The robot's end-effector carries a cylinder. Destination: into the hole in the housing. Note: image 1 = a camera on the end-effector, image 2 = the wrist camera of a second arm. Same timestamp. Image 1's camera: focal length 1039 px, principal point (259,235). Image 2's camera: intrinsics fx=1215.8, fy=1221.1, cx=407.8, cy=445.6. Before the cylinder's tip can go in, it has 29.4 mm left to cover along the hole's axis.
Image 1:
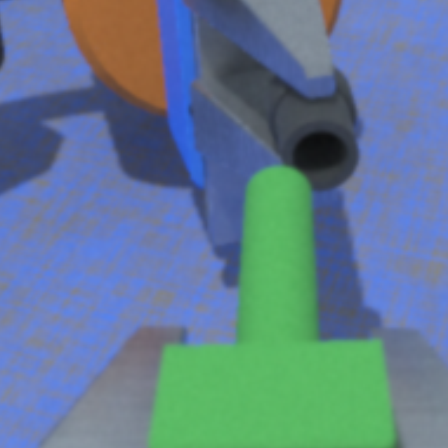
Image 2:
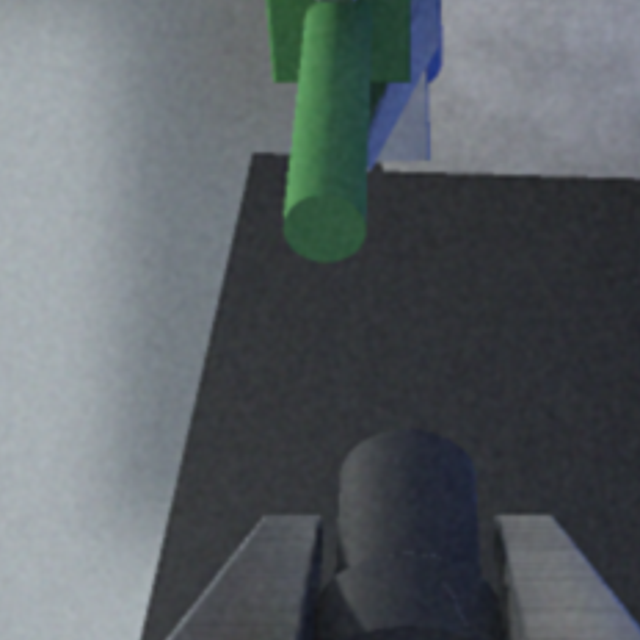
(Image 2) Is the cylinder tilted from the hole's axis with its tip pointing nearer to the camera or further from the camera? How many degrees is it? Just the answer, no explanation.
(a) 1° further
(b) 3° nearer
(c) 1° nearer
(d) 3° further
d

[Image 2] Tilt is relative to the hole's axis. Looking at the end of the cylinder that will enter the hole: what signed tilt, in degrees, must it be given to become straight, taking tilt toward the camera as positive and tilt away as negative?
3°

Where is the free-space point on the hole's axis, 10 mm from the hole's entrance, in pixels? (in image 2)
(408,406)

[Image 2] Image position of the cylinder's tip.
(324,229)

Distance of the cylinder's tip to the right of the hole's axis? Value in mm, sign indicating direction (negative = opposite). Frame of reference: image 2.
-9.3

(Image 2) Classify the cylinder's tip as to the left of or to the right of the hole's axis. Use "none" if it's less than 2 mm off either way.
left

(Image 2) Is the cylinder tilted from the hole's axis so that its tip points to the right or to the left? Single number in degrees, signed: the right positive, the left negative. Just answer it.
1

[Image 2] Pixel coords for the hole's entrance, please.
(408,478)

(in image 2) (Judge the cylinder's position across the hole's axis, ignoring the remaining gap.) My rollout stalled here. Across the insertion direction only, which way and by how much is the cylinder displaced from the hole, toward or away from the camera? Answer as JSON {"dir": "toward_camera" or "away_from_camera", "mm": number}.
{"dir": "toward_camera", "mm": 7.3}

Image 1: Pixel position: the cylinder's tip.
(278,196)

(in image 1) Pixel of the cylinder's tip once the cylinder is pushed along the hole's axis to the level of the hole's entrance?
(268,107)

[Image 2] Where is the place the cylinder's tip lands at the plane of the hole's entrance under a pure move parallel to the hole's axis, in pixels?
(307,416)

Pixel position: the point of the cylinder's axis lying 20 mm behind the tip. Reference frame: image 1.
(277,278)

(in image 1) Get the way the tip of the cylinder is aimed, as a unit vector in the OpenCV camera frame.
[0.02, -0.50, 0.87]

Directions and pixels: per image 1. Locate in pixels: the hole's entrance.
(320,156)

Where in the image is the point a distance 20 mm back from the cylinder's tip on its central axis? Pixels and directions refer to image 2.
(331,125)
